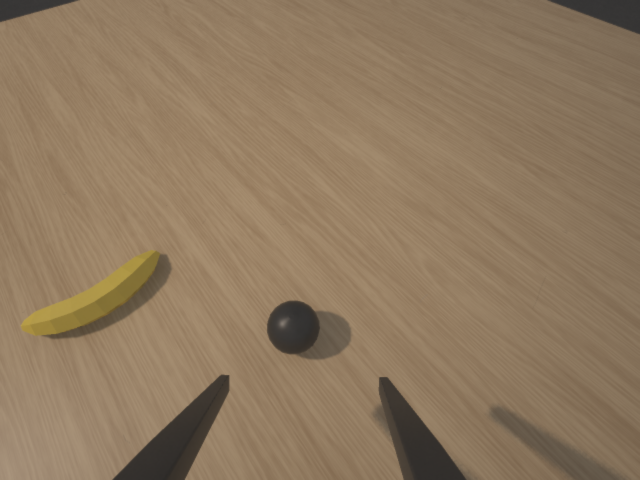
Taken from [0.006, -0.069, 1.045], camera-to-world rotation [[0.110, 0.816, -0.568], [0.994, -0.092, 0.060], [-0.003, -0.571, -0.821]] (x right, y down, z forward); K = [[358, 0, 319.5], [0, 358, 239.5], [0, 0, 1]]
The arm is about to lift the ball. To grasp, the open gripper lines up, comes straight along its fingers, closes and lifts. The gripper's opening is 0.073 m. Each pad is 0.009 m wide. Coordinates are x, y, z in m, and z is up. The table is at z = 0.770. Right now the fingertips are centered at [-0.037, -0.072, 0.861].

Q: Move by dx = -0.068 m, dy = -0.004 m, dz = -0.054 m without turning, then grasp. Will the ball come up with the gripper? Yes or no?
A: No

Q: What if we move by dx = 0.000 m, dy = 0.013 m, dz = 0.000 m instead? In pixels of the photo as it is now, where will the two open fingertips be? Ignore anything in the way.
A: [256, 379] and [405, 381]

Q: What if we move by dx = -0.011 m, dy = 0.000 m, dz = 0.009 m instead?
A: [226, 353] and [376, 355]
